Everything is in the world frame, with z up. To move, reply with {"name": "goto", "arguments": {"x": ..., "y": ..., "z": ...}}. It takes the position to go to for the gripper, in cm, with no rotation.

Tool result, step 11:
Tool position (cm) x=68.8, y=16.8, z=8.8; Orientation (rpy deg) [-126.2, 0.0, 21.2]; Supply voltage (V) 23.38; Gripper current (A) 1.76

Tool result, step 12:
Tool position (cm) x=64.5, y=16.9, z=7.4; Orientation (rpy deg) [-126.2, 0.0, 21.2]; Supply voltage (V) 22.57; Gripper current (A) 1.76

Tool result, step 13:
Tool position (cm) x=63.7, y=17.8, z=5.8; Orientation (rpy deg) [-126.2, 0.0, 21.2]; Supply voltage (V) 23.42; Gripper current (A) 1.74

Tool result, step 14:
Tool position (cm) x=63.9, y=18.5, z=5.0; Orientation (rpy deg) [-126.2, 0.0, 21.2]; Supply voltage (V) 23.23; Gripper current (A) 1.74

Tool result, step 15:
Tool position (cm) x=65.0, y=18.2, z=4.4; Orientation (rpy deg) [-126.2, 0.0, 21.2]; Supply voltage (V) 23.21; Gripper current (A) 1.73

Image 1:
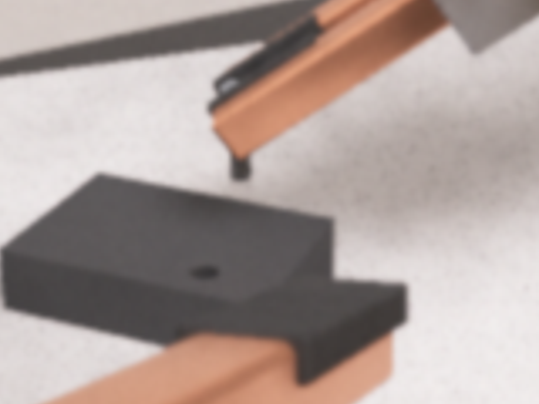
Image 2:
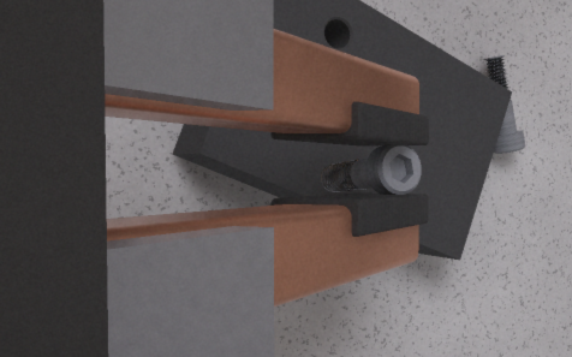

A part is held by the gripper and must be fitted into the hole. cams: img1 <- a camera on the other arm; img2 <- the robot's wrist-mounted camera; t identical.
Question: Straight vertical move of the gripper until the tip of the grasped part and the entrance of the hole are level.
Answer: {"name": "goto", "arguments": {"x": 65.0, "y": 18.2, "z": 3.5}}
